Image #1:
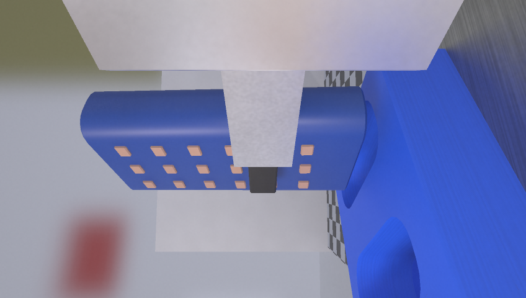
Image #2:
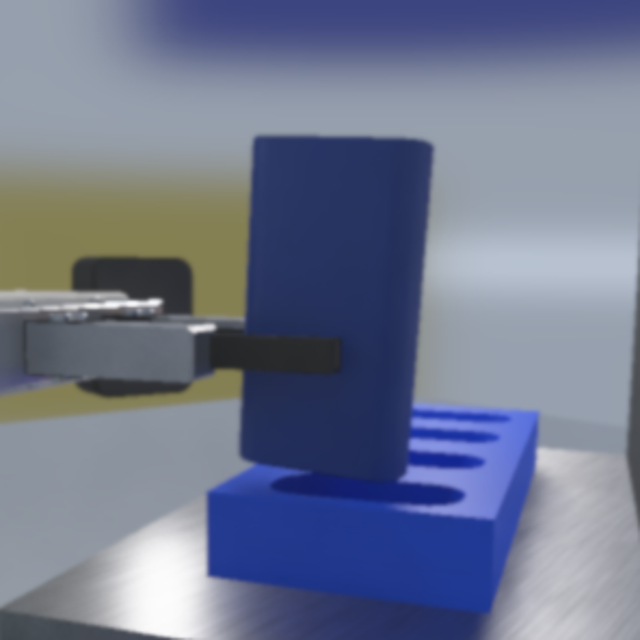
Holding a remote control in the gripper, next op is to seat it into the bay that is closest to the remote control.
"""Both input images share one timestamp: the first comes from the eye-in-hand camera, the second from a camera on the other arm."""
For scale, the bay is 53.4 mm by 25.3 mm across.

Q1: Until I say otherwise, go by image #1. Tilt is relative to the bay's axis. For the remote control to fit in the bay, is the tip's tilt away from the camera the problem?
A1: No

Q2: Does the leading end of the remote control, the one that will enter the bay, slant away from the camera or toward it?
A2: toward

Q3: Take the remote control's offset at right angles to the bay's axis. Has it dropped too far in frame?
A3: No

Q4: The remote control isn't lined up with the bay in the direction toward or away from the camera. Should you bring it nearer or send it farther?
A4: Farther

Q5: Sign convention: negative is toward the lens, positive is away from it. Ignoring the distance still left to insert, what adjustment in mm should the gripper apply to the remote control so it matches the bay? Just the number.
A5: 12.4
